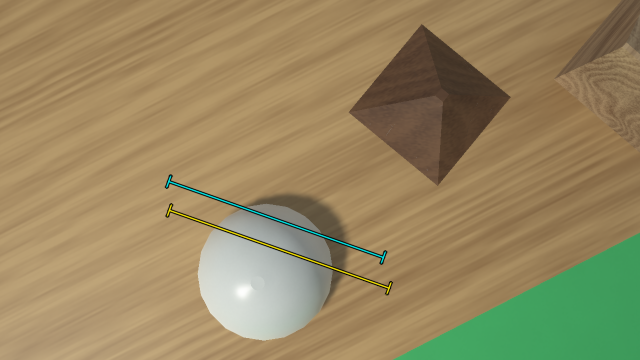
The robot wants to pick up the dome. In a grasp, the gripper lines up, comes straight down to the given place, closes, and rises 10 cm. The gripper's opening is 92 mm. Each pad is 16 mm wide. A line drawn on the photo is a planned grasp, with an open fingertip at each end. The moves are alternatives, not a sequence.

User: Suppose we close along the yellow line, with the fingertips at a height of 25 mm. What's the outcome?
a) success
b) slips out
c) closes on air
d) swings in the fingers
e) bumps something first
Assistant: b

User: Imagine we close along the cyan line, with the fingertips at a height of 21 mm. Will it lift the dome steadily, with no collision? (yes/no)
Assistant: no

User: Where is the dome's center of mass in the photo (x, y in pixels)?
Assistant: (263, 274)
